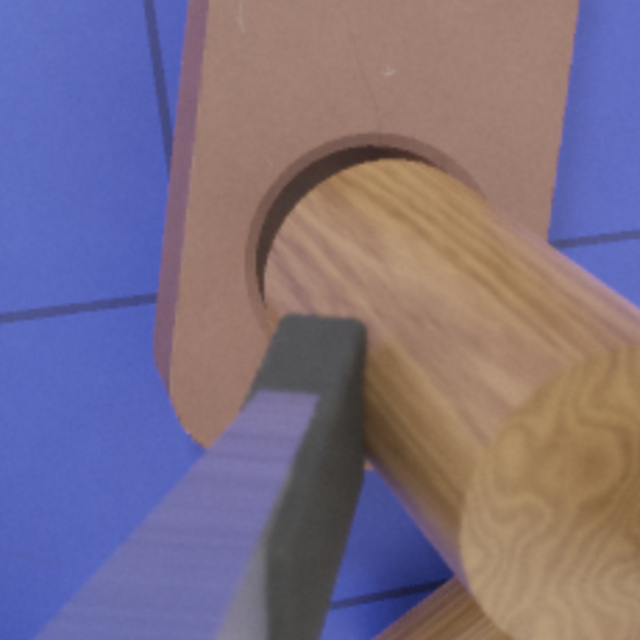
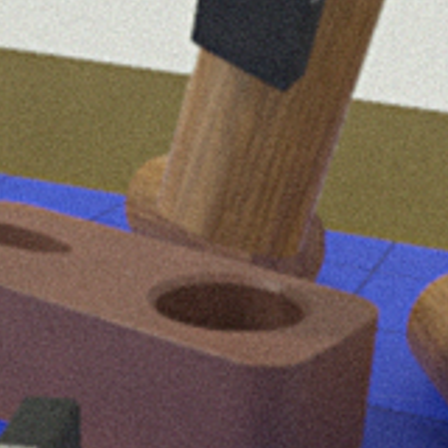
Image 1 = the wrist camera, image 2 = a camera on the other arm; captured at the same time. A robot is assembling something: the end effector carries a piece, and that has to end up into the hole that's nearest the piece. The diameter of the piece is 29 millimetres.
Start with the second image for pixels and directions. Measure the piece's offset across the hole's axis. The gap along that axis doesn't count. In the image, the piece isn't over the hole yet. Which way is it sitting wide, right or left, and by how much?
Left, 0.9 mm
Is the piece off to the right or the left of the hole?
It's off to the left.
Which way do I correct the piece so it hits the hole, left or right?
right
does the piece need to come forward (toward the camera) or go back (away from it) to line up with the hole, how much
back, 2.1 mm
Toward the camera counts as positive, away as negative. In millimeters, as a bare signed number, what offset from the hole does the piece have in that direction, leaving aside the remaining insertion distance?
2.1
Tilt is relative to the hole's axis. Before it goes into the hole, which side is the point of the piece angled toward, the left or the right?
It's angled toward the left.
